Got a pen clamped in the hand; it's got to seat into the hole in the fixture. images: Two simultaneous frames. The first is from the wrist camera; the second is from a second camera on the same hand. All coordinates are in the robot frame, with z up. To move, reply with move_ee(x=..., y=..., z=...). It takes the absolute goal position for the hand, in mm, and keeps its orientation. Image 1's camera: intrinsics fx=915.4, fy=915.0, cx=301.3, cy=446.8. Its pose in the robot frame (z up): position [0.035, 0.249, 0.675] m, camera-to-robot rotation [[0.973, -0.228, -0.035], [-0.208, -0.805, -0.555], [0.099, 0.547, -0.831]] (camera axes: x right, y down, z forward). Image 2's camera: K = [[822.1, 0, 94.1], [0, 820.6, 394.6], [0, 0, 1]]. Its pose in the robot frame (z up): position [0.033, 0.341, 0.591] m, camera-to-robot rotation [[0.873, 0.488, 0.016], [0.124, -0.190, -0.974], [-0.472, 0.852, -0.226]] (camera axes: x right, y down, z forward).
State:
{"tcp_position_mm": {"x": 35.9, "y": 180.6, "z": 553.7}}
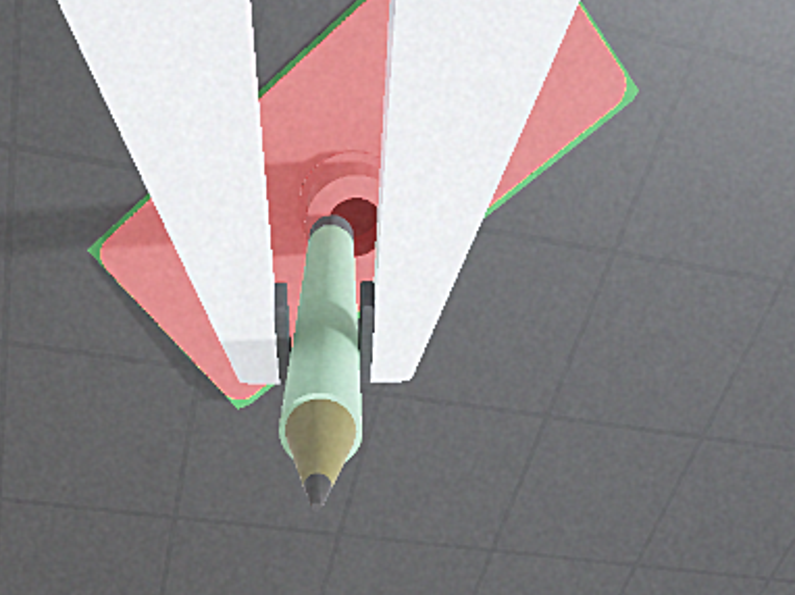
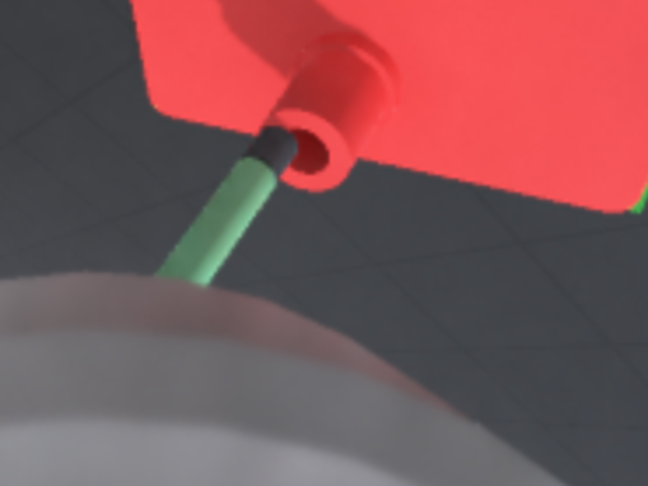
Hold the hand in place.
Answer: move_ee(x=35.9, y=180.6, z=553.7)
